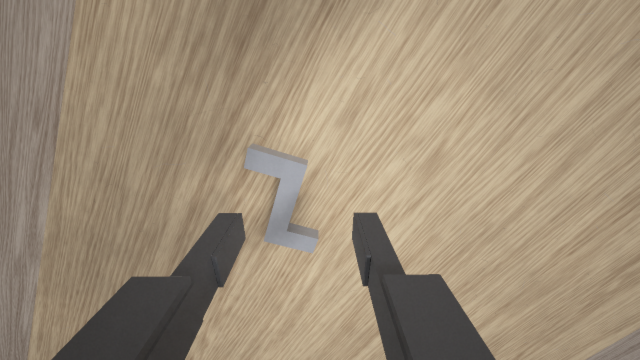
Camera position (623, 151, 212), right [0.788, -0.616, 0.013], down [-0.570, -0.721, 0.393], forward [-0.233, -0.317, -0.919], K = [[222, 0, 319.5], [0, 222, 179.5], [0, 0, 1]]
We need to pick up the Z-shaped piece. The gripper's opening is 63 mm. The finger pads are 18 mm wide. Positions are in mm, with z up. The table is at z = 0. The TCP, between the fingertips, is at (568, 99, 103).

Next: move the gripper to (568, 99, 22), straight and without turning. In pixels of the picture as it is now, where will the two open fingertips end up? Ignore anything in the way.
(270, 174) and (339, 173)

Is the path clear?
Yes

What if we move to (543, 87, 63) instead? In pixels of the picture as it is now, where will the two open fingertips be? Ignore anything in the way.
(248, 222) and (327, 221)

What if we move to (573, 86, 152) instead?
(238, 312) and (399, 310)

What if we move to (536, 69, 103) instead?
(242, 280) and (338, 279)

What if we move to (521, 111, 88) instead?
(189, 236) and (282, 236)

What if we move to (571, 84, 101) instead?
(265, 237) and (369, 236)

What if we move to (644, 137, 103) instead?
(302, 79) and (442, 79)

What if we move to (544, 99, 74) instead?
(233, 219) and (320, 218)

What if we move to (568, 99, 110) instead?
(239, 232) and (353, 231)
